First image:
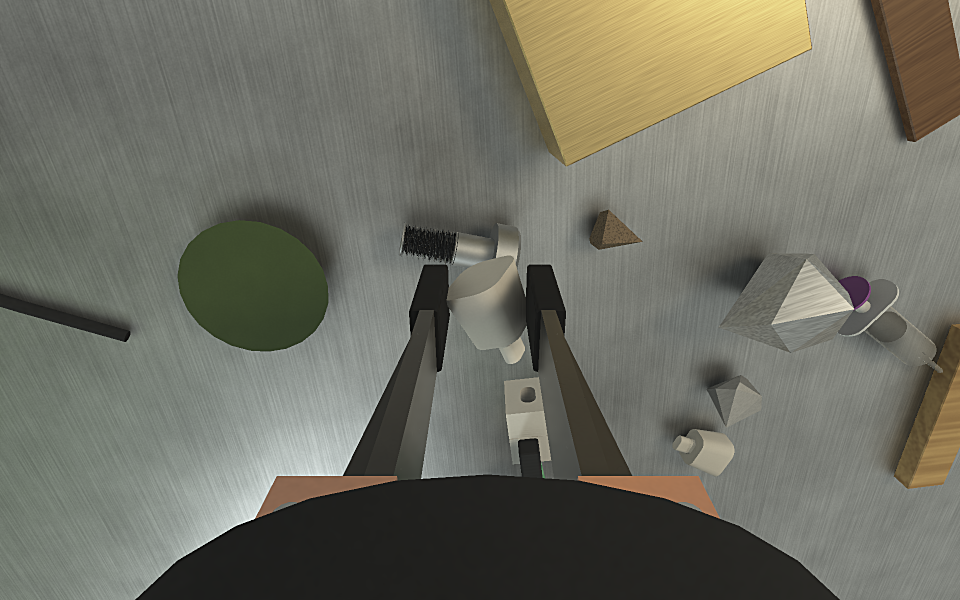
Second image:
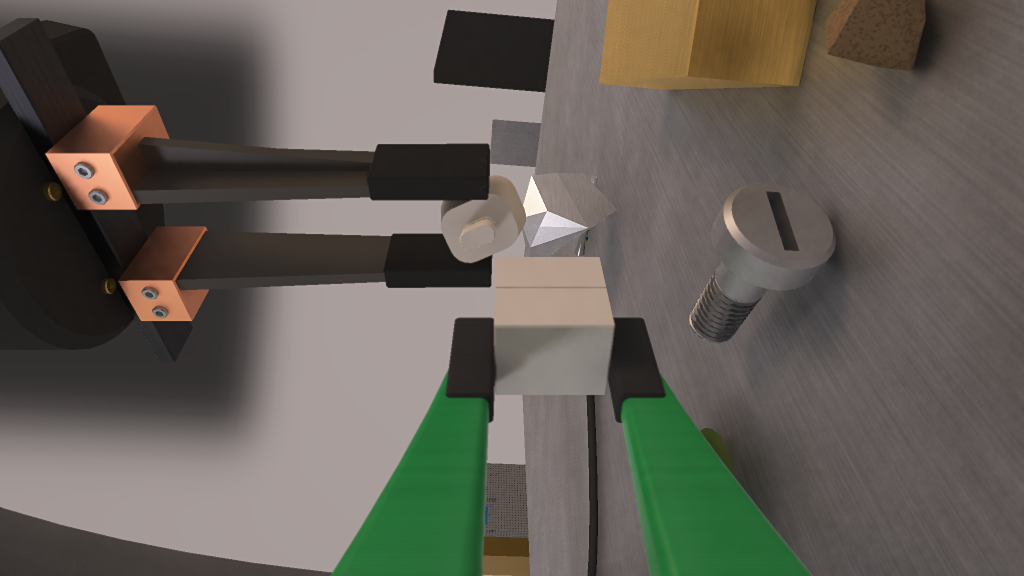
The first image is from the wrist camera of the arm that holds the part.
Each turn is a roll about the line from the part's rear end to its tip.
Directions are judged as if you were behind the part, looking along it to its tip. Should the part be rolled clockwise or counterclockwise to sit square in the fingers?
Counterclockwise
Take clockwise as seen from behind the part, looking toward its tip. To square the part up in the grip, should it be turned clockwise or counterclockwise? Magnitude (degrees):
Counterclockwise, 24°
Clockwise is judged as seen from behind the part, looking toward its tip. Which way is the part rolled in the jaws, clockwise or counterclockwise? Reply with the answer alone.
Clockwise
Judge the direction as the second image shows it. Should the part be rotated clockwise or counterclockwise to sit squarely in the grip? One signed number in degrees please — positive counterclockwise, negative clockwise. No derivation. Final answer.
-24
